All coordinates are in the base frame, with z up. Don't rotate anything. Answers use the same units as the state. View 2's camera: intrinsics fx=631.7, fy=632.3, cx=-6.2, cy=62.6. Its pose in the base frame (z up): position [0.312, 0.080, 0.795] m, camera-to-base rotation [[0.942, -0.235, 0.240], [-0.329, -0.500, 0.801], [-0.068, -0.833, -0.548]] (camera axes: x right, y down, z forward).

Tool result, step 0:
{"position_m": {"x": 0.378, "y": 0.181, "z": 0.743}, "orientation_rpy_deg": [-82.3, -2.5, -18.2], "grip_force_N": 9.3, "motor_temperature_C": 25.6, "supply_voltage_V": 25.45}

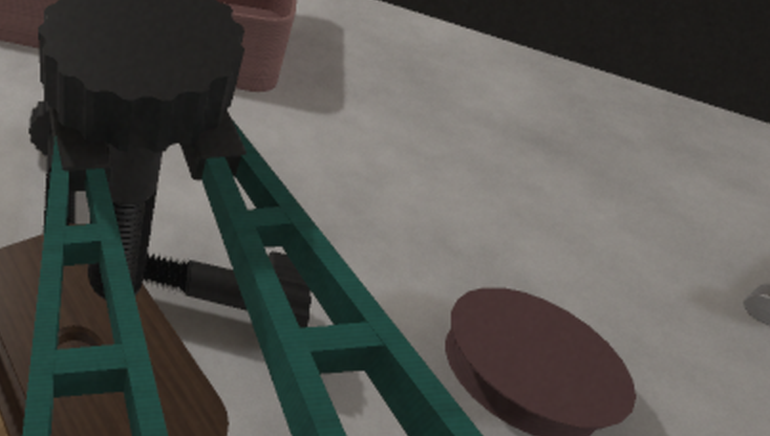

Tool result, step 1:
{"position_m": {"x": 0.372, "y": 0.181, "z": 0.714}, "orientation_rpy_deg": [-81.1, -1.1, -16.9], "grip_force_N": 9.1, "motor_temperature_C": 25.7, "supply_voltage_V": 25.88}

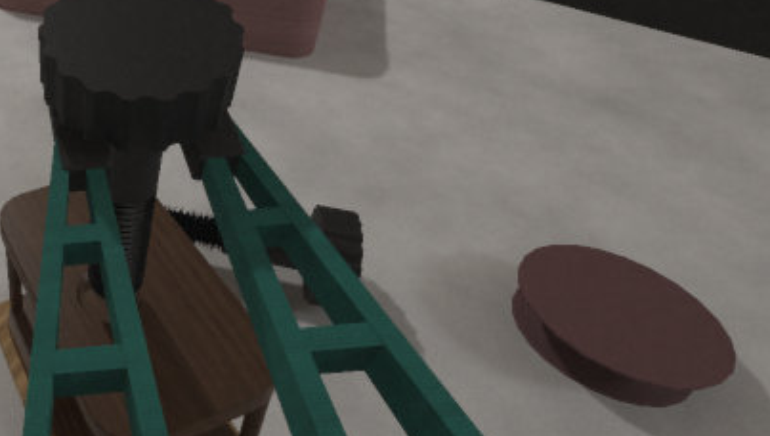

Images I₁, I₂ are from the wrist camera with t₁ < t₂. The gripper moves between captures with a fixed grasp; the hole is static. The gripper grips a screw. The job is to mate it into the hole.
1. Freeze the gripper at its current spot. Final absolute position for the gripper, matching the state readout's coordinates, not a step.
{"x": 0.372, "y": 0.181, "z": 0.714}
